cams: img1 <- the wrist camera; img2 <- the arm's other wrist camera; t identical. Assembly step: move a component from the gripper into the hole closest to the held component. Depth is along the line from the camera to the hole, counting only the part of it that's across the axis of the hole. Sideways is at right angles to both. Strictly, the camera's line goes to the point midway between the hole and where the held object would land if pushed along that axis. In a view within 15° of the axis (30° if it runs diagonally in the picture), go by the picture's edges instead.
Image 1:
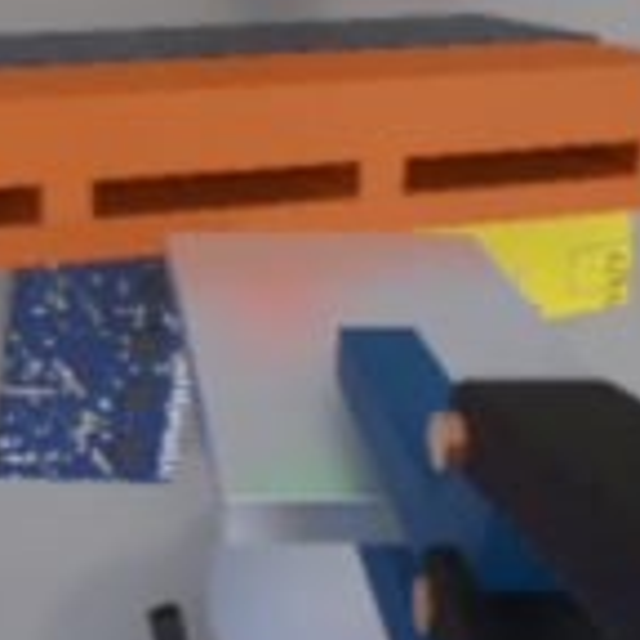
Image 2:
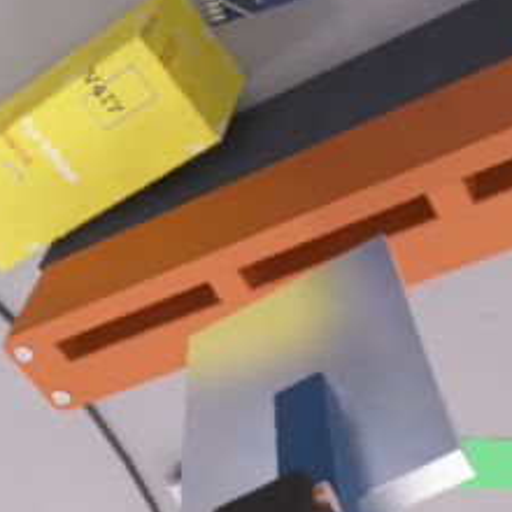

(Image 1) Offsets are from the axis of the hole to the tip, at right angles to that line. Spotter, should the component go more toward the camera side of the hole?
Yes

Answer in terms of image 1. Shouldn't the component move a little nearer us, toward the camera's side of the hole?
Yes

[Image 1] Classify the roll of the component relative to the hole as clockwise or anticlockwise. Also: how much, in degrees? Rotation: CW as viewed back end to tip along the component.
0.0 degrees

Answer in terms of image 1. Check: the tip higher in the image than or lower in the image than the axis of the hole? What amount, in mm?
lower, 0.8 mm

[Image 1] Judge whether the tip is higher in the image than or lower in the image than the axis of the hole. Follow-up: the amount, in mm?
lower, 0.8 mm

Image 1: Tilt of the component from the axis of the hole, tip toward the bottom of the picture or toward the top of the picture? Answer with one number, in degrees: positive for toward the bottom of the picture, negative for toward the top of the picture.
-11.4

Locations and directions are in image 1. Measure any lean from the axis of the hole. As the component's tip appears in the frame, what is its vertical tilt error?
Tip tilted up

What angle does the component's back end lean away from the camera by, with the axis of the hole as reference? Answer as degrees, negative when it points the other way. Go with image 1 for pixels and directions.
-11.3

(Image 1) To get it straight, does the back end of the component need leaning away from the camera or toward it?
Away from the camera
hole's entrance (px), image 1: [230, 190]
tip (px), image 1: [316, 247]
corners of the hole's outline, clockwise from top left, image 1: [92, 181], [361, 161], [359, 199], [92, 220]
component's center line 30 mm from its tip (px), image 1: [355, 320]
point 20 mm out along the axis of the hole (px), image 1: [278, 219]
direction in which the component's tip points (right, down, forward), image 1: [0.00, -0.33, 0.94]
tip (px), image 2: [289, 295]
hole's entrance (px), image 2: [333, 245]
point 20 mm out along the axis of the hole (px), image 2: [322, 296]
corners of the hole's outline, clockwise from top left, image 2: [236, 270], [424, 194], [437, 218], [250, 291]
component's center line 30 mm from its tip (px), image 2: [298, 362]
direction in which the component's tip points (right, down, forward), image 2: [-0.03, -0.50, 0.87]
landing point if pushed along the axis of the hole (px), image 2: [303, 239]
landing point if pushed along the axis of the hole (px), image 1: [259, 213]
